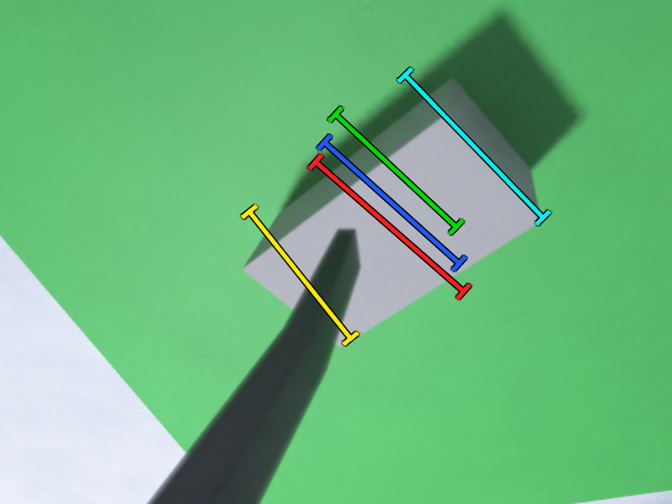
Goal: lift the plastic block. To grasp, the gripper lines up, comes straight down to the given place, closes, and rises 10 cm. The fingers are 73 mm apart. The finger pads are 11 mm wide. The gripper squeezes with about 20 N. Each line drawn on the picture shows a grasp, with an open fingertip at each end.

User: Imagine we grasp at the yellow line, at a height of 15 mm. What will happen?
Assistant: It slips out as the fingers close.
